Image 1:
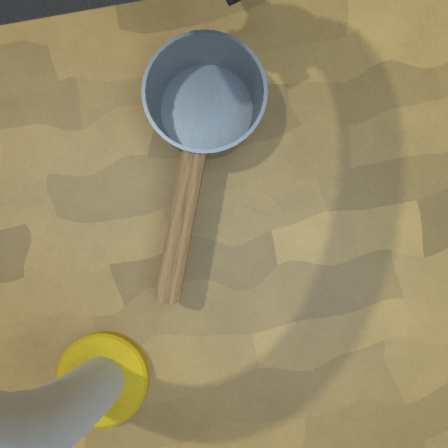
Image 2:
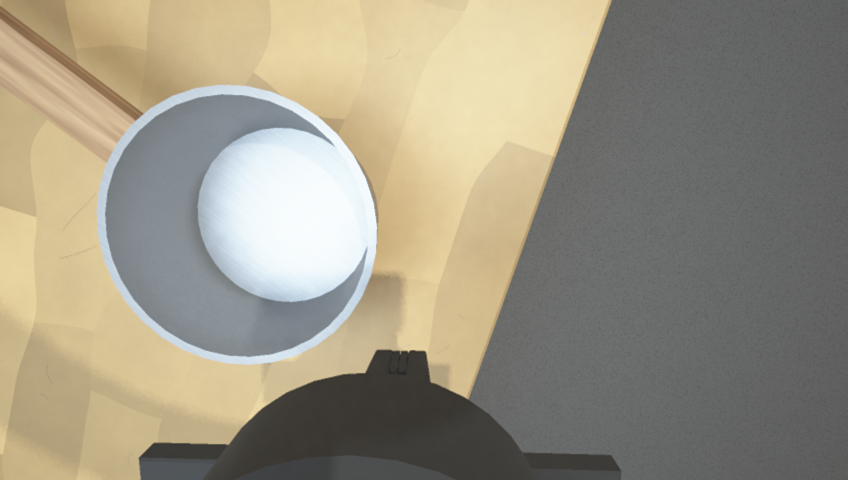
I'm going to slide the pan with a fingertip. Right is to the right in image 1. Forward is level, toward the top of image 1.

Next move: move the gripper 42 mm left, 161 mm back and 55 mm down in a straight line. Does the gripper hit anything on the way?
Yes.
